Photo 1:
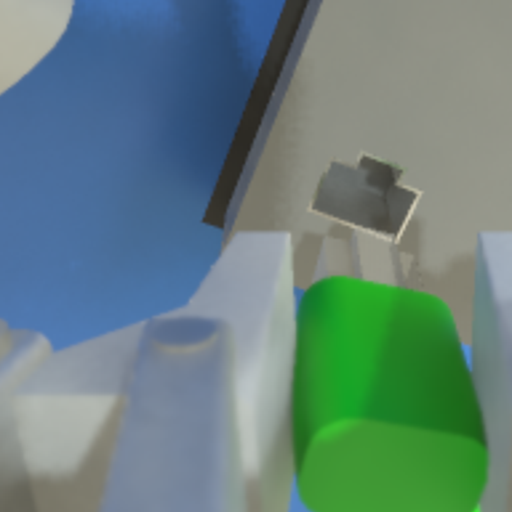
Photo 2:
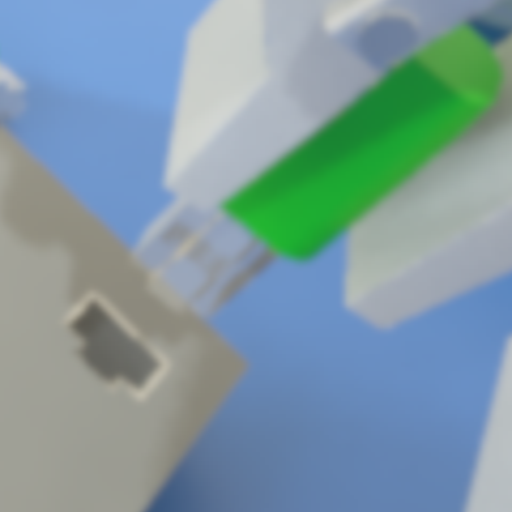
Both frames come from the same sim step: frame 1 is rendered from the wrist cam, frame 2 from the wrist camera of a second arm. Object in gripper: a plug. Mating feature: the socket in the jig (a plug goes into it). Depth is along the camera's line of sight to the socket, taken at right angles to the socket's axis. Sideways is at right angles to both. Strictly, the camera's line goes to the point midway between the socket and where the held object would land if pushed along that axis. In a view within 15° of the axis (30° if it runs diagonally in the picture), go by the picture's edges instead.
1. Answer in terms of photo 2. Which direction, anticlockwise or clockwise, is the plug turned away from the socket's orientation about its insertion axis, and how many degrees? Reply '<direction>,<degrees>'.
anticlockwise,9
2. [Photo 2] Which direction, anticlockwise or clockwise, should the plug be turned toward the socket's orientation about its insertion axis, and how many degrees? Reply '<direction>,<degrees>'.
clockwise,9
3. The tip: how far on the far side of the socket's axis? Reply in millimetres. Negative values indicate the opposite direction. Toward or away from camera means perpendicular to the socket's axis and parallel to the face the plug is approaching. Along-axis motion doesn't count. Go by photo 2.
5
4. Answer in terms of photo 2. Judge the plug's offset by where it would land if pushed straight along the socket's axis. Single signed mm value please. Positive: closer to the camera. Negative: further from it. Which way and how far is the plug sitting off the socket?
-5
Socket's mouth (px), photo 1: [364, 201]
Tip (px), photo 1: [362, 267]
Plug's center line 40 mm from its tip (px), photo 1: [394, 472]
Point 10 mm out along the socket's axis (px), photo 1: [370, 233]
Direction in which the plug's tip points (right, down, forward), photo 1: [-0.09, -0.51, 0.85]
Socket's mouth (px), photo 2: [116, 345]
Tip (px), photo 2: [175, 275]
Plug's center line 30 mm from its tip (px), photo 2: [353, 109]
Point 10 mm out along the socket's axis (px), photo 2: [164, 300]
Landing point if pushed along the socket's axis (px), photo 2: [127, 320]
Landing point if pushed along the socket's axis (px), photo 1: [357, 233]
